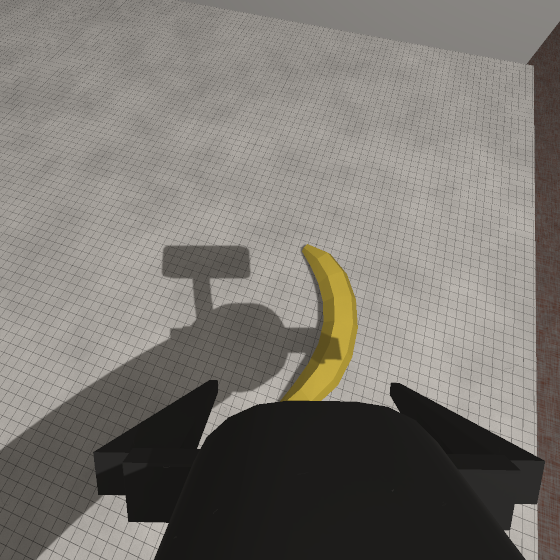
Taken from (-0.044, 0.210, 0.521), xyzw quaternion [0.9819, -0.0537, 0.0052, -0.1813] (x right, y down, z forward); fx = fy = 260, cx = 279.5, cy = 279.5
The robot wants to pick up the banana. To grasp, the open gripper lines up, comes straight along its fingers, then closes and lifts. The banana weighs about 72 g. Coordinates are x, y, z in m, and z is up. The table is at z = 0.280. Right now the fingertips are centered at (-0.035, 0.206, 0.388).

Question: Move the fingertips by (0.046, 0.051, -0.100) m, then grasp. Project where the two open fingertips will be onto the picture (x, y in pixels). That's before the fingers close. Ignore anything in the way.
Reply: (293, 317) and (383, 318)

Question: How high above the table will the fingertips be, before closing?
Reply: 0.008 m

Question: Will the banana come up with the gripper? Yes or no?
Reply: Yes

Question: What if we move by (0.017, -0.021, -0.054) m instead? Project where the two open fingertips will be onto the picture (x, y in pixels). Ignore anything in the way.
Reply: (265, 415) and (392, 417)

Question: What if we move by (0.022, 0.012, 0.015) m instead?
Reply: (258, 350) and (445, 352)
